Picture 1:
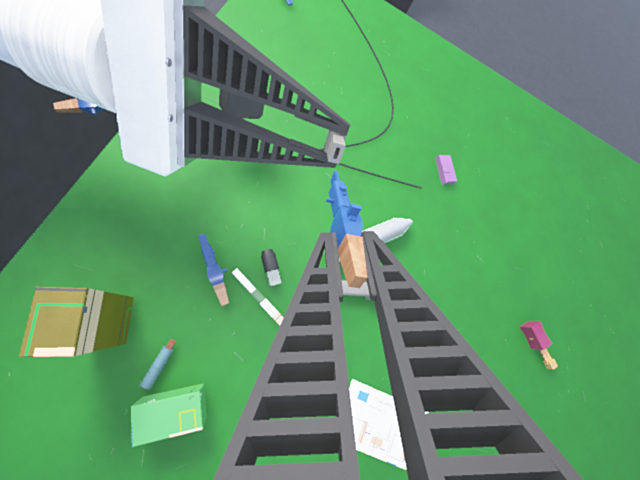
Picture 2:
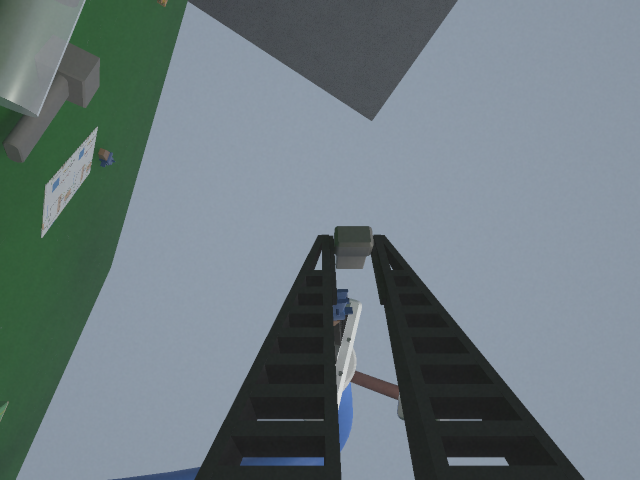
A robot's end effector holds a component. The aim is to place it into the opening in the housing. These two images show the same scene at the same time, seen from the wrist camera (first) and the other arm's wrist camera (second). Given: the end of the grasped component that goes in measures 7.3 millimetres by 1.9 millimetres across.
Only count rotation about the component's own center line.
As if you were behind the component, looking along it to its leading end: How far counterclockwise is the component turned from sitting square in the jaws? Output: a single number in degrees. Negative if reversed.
-20
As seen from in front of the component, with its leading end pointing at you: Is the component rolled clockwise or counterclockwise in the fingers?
counterclockwise
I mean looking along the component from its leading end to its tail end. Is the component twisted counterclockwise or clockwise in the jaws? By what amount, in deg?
counterclockwise, 20 deg
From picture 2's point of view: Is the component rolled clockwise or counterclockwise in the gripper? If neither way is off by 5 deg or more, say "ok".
counterclockwise
